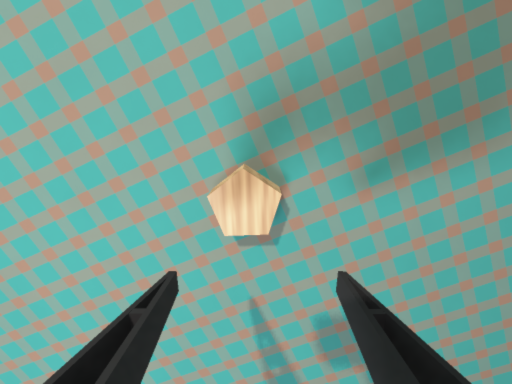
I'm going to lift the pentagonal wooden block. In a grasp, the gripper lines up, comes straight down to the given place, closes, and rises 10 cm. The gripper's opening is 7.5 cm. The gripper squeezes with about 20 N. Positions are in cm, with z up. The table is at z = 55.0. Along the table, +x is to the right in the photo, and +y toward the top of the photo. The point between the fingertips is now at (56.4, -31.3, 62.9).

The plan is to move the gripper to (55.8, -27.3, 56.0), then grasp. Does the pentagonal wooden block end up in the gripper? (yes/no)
no

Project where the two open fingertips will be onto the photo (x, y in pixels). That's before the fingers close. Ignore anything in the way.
(196, 170) and (302, 169)

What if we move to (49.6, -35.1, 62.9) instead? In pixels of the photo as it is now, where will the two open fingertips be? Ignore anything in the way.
(54, 343) and (198, 343)

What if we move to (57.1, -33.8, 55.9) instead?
(218, 251) and (313, 251)
